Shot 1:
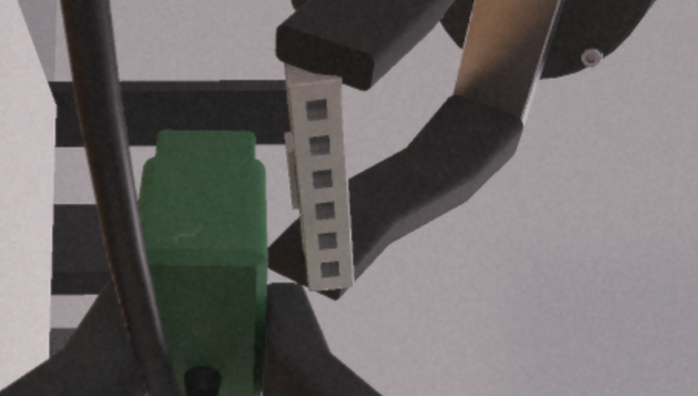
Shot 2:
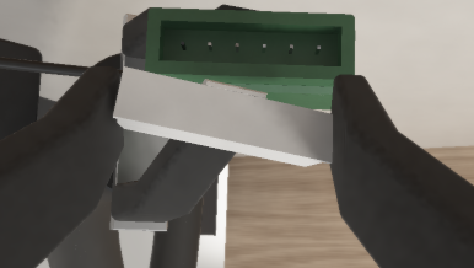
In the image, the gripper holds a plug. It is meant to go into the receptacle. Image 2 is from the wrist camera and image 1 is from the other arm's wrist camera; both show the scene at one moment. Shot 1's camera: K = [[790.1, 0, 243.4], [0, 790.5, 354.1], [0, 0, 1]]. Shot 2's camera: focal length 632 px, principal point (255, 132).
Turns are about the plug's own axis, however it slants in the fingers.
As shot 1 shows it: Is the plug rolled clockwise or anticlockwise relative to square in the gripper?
anticlockwise
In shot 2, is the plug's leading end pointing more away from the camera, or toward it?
away
